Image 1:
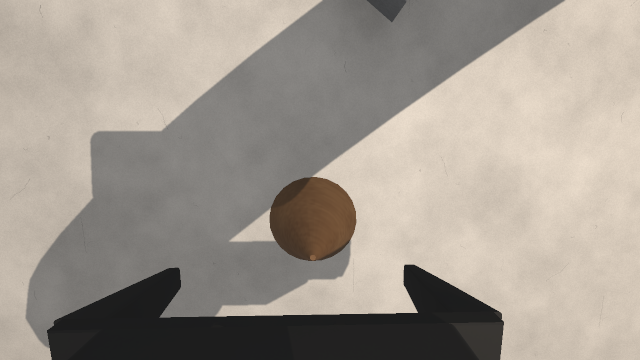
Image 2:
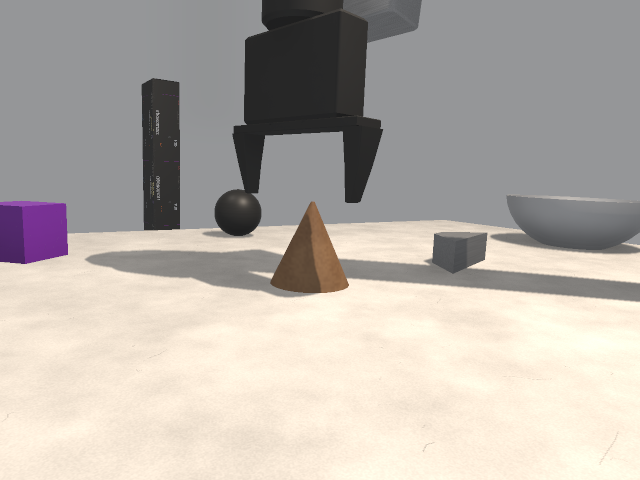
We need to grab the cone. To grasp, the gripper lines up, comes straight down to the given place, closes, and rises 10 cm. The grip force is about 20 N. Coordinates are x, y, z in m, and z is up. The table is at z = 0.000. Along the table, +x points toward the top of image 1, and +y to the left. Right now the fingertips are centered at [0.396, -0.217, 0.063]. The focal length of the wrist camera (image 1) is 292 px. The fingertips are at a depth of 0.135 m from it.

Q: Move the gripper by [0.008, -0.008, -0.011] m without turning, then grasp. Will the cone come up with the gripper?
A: Yes.

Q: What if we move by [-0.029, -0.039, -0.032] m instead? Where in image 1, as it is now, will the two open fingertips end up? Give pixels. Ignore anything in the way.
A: [276, 296] and [450, 293]

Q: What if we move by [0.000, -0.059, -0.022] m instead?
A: [310, 256] and [499, 254]
